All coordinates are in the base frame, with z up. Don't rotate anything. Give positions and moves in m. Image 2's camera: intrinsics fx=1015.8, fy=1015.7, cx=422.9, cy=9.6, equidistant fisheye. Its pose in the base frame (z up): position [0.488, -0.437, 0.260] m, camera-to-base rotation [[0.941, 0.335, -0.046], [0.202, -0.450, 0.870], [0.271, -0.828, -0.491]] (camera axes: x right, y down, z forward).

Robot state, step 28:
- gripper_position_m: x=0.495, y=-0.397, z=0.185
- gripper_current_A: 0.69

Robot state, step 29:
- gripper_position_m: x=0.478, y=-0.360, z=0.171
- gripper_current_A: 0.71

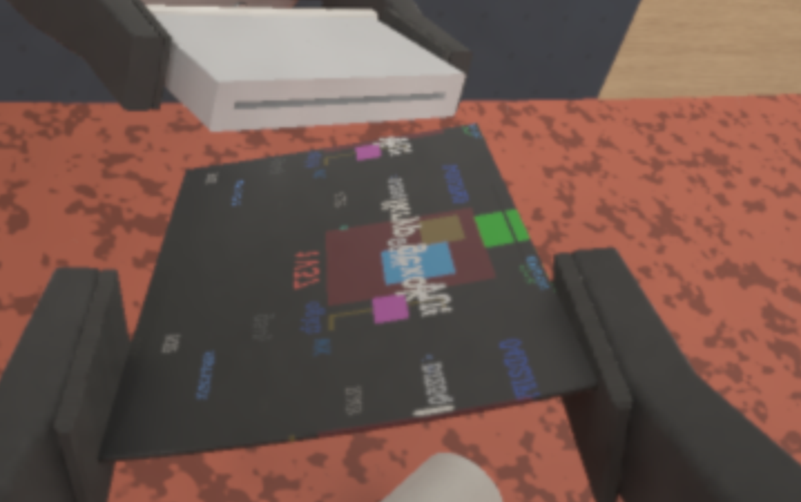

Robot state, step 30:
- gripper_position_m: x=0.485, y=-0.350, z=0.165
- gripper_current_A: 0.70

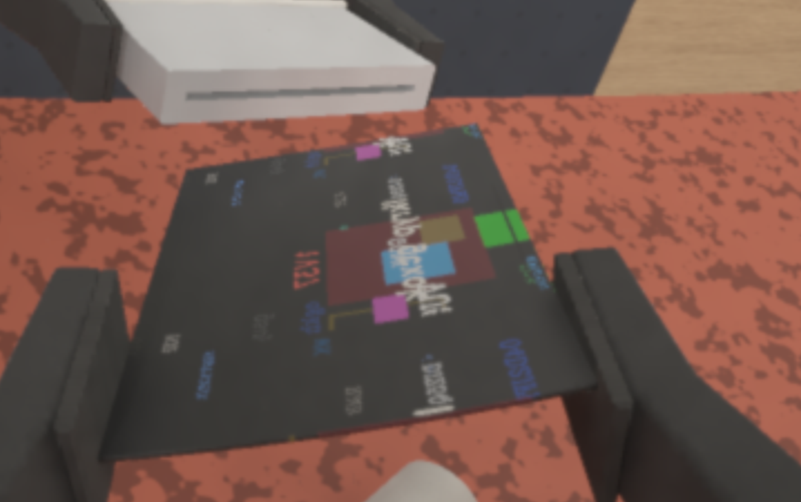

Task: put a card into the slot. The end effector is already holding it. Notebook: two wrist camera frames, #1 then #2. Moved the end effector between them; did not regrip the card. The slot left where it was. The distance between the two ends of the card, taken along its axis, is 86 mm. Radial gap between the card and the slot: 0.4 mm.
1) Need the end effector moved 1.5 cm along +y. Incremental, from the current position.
x=0.000, y=0.015, z=0.000
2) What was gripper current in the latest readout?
0.70 A
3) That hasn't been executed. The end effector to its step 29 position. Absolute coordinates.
x=0.478, y=-0.360, z=0.171
